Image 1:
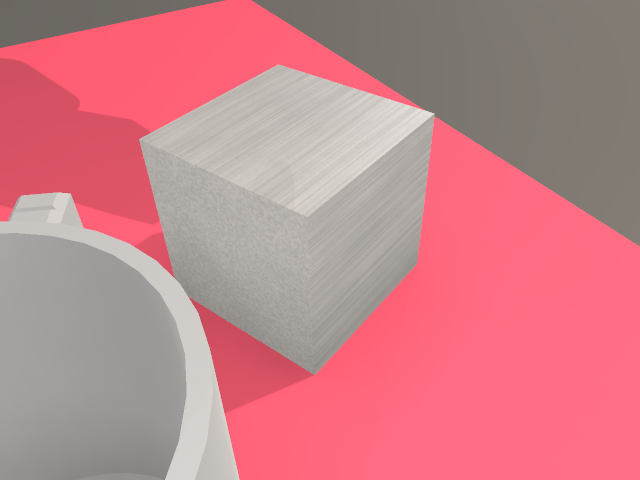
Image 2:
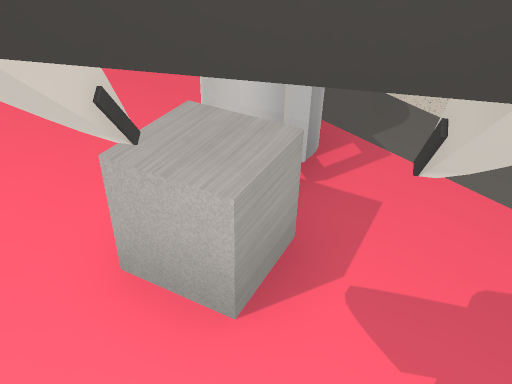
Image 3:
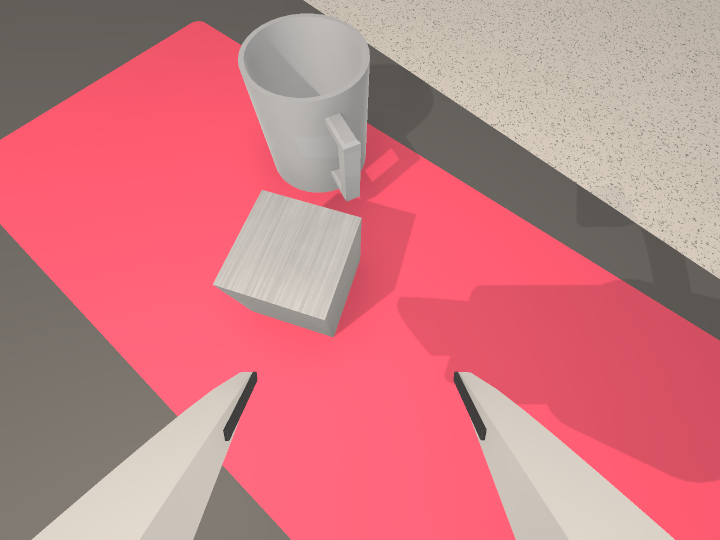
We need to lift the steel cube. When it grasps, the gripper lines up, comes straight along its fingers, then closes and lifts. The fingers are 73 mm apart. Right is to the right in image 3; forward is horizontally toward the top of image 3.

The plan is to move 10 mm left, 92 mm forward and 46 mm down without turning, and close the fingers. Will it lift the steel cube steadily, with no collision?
No.

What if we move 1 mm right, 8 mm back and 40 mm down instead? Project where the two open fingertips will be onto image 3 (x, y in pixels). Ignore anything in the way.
(282, 394) and (431, 394)

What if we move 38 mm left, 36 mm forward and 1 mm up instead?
(173, 281) and (351, 282)
